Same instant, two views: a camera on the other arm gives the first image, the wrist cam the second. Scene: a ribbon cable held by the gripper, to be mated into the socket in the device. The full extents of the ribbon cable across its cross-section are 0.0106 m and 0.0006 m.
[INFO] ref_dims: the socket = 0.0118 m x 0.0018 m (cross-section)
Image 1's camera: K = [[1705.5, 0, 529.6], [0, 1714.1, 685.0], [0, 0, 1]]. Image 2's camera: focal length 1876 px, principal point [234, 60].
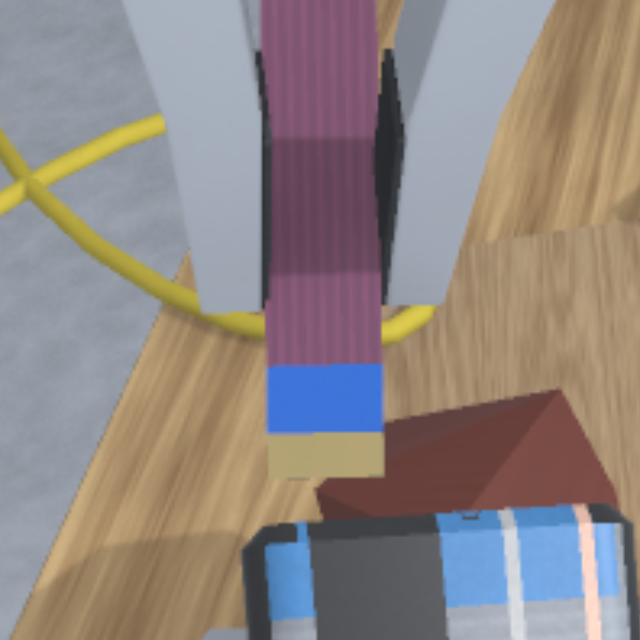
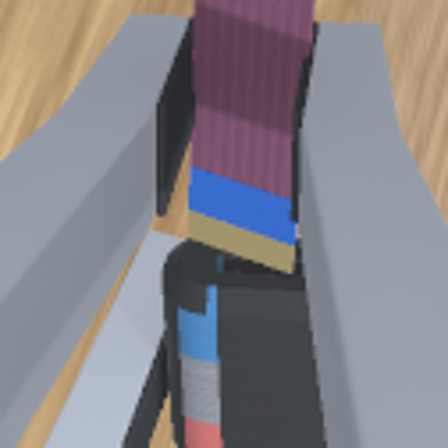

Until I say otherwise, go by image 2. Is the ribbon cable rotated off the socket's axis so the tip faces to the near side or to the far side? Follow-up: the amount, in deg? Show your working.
Tip at [240, 253]
30 mm back along its center line: [252, 19]
If it were straight, that would be at [233, 5]
The difference has a component of 13.9 px to the near side
At about 7.56 px/mm, that's 13.9 / 7.56 = 1.8 mm
Its tail end leans asin(1.8 / 30) = 3° that way, so its tip points to the far side
=> Far side, 3 degrees
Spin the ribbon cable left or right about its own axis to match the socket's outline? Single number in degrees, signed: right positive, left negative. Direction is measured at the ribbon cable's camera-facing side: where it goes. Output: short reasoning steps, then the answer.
Across its tip, its midline runs from [189, 235] to [292, 272]
Matched to the socket, that would run from [184, 248] to [296, 259]
So it's rolled about 18° left
=> 18
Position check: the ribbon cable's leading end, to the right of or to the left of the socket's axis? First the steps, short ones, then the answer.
Tip at [240, 253], socket at [278, 265]
Gap along the axis ≈ 3.9 mm
Pushed straight in, it lands at [241, 281]
Its miss has a component of 37.1 px left
Scale that way ≈ 10.43 px/mm
Offset = 37.1 / 10.43 = 3.6 mm
=> Left
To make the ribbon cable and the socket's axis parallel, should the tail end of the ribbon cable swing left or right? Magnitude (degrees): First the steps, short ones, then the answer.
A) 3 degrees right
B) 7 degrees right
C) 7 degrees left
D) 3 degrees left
Tip at [240, 253]
30 mm back along its center line: [252, 19]
If it were straight, that would be at [233, 5]
The difference has a component of 19.4 px right
At about 11.99 px/mm, that's 19.4 / 11.99 = 1.6 mm
Its tail end leans asin(1.6 / 30) = 3° that way, so its tip points left
=> D
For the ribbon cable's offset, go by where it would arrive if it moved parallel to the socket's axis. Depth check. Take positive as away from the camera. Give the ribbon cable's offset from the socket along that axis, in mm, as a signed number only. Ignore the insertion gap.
-2.0
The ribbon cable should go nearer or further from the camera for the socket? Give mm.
Further, 2.0 mm.
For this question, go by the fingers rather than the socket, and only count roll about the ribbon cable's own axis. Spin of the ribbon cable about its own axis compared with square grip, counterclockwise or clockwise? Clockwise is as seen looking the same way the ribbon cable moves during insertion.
Clockwise
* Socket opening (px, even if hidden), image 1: [364, 521]
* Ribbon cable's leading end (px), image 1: [326, 477]
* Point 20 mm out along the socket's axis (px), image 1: [346, 302]
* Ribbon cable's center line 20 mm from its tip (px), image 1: [322, 252]
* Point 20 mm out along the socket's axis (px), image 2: [276, 111]
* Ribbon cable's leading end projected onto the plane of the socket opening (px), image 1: [329, 521]
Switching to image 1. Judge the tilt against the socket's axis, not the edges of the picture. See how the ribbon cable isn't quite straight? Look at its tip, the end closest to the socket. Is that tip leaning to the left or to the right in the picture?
Left
